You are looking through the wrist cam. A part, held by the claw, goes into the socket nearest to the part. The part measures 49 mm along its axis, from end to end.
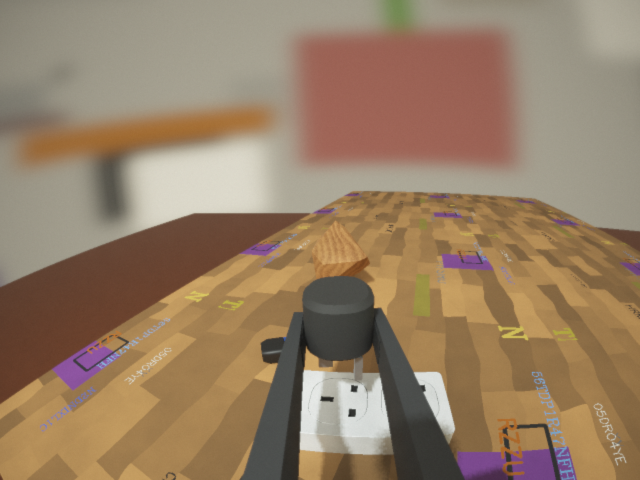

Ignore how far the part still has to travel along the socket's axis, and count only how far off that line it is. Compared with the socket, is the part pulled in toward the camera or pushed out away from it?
Pulled in

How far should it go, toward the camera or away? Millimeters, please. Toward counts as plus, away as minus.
-4.9 mm

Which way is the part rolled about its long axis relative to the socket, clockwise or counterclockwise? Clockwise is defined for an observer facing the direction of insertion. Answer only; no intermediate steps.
counterclockwise

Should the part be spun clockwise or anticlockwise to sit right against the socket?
clockwise
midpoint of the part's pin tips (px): (339, 365)
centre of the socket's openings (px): (338, 399)
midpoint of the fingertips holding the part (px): (338, 319)
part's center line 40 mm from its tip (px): (338, 304)
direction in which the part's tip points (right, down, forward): [0.04, 0.96, 0.29]
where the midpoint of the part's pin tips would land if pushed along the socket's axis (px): (340, 405)
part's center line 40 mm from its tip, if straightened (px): (337, 304)
